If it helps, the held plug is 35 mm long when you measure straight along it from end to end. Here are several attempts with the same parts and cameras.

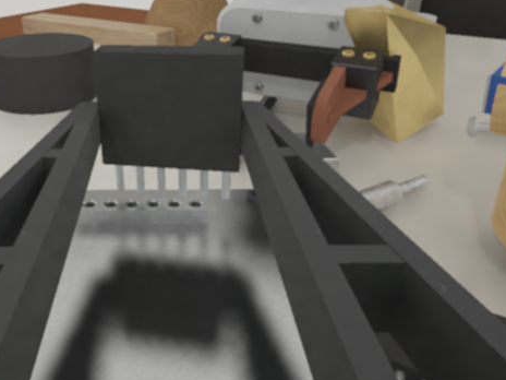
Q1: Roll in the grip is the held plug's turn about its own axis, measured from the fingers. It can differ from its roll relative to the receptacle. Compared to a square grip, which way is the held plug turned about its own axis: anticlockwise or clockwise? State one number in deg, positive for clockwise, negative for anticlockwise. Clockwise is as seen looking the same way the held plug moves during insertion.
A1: +10
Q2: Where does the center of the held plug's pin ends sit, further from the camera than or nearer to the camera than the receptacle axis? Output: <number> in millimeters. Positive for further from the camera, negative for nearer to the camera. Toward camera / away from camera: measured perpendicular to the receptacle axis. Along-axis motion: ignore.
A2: +0.3
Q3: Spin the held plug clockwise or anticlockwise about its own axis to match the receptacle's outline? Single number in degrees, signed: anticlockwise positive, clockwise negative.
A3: +10
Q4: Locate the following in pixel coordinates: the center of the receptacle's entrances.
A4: (142, 203)

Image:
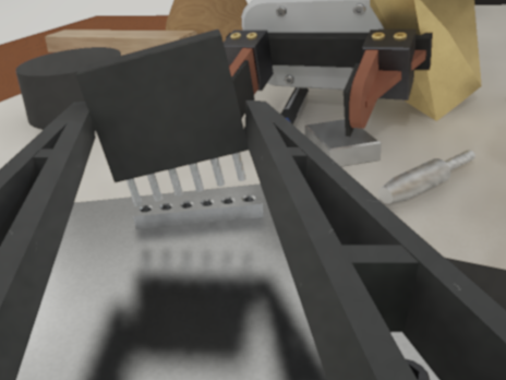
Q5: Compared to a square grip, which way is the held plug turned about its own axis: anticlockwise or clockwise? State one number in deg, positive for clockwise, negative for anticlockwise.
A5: +1
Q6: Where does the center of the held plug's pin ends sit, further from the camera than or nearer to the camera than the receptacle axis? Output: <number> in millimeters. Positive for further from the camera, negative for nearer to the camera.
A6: -2.9
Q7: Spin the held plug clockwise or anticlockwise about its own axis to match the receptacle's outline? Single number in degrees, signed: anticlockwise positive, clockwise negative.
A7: 0
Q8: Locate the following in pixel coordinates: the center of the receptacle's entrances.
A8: (196, 203)

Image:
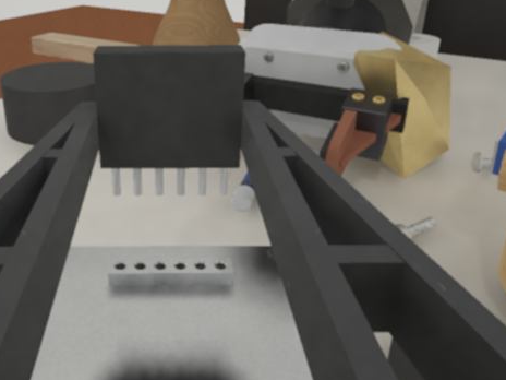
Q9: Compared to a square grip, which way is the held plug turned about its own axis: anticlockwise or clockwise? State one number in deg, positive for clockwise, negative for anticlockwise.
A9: 0
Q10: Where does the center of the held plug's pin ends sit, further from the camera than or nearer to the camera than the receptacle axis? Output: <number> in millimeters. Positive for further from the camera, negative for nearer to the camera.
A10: 0.0
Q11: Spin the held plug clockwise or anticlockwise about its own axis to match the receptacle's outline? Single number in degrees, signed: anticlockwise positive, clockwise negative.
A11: 0
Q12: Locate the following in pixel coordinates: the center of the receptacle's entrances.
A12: (170, 265)

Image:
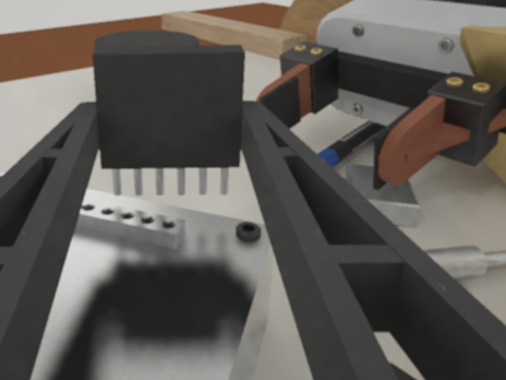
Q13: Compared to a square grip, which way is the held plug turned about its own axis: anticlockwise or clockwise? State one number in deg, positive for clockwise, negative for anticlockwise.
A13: 0
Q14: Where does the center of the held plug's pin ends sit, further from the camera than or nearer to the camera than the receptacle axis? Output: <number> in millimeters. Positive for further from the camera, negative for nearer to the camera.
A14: +4.1
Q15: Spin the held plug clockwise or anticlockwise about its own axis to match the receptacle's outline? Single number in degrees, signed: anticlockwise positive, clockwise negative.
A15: -21
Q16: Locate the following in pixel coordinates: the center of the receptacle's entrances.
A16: (117, 213)

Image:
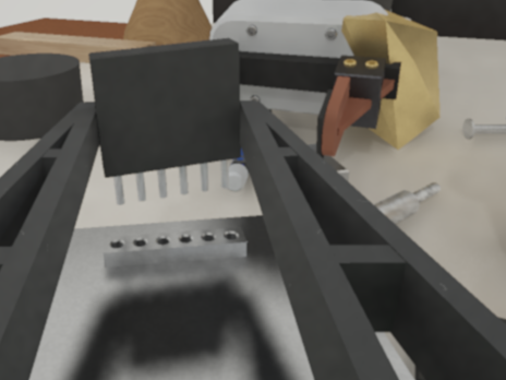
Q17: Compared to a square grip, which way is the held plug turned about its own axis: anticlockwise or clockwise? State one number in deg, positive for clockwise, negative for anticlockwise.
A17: -12
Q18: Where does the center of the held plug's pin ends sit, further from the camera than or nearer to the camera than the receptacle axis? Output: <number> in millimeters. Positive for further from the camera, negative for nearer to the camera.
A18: +9.8
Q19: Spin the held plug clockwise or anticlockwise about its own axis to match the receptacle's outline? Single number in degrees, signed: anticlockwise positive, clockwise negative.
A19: -7
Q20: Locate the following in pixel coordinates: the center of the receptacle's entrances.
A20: (174, 239)

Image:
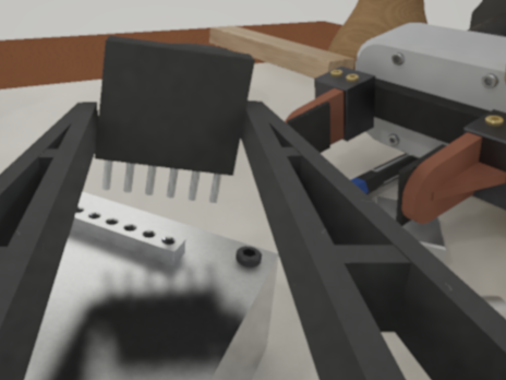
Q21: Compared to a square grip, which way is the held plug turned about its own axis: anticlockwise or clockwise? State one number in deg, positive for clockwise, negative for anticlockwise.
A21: 0
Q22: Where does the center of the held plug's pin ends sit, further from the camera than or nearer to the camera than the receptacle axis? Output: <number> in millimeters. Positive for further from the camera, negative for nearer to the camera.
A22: +2.1
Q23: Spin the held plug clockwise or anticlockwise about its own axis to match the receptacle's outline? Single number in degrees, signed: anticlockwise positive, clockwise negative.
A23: -28
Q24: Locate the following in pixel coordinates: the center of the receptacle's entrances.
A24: (121, 224)

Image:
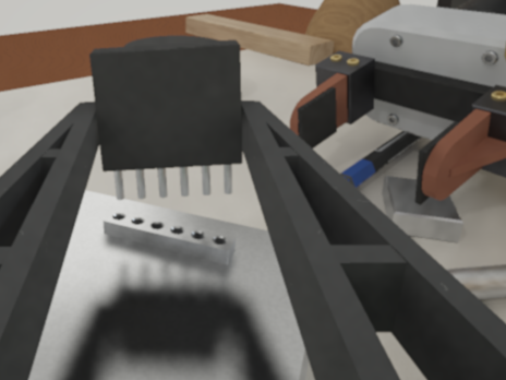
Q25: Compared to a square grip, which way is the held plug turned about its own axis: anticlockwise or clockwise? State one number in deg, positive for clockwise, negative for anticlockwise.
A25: 0
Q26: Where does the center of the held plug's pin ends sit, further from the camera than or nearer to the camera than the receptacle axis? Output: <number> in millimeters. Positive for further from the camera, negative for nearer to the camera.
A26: +3.7
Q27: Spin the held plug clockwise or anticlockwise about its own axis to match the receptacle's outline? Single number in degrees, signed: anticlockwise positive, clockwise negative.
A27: -23
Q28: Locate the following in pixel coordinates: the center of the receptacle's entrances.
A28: (167, 227)

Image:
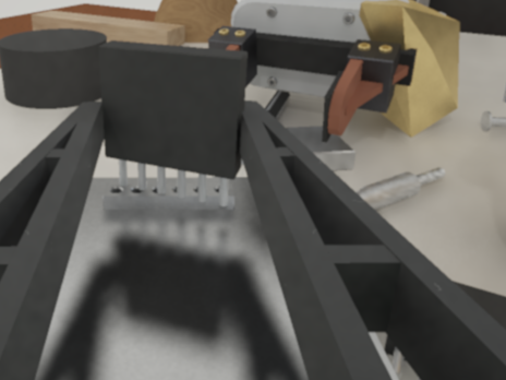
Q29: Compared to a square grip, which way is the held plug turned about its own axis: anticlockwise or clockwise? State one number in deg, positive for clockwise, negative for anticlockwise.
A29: +22
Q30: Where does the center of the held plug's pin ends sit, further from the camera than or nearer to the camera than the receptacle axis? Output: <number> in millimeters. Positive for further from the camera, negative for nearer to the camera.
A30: -2.2
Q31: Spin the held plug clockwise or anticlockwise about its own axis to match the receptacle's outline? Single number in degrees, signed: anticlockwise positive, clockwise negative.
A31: +21
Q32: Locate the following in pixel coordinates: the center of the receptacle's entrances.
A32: (168, 189)
